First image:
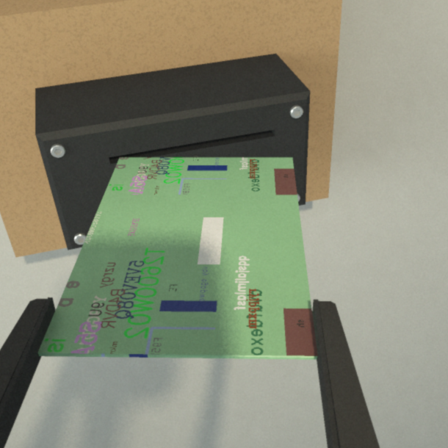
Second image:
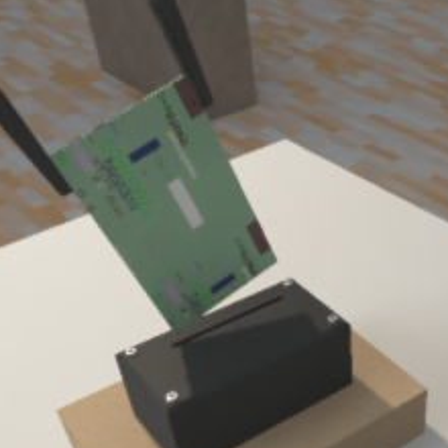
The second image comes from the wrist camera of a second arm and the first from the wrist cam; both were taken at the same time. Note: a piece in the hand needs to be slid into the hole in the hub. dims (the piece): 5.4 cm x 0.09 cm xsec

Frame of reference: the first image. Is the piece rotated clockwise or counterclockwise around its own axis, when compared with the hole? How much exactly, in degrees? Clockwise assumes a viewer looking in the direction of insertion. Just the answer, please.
clockwise, 2°

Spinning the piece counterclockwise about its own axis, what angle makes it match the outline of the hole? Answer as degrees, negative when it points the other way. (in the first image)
2
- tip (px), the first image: (205, 158)
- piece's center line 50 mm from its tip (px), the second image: (171, 201)
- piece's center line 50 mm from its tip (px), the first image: (192, 249)

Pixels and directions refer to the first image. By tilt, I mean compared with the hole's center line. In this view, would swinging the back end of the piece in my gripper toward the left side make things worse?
Yes
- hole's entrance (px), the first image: (194, 146)
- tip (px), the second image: (227, 297)
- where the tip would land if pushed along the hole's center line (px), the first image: (198, 142)
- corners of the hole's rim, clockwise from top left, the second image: (170, 345), (281, 295), (285, 297), (173, 348)

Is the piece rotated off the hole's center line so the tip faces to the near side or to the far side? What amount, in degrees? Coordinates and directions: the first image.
far side, 9°

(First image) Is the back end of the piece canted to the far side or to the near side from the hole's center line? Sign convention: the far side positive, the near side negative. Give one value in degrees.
-9
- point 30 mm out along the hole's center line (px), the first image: (215, 194)
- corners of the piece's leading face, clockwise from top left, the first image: (124, 157), (287, 157), (287, 159), (124, 159)
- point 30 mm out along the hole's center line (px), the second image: (219, 261)
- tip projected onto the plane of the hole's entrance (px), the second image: (231, 317)
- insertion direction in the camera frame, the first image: [-0.25, -0.59, 0.76]
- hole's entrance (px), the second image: (230, 320)

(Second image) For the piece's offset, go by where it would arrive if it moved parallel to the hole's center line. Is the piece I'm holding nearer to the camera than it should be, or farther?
It's farther than it should be.

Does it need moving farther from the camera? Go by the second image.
No.
